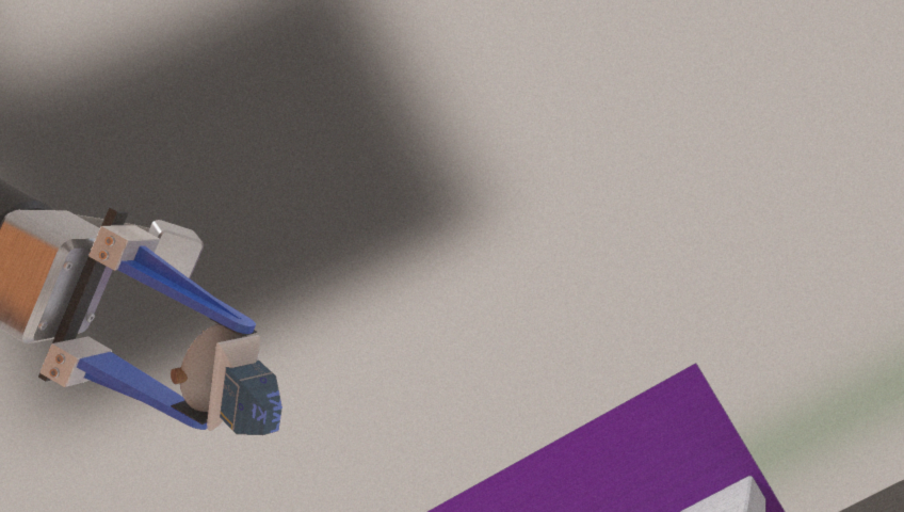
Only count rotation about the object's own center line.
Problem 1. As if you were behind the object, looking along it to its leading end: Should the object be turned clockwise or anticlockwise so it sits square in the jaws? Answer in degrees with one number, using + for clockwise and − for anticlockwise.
-19

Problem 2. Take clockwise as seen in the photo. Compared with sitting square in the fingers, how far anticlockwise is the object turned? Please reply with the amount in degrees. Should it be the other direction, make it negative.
19

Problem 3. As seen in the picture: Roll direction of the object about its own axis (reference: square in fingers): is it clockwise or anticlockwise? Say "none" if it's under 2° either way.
Anticlockwise
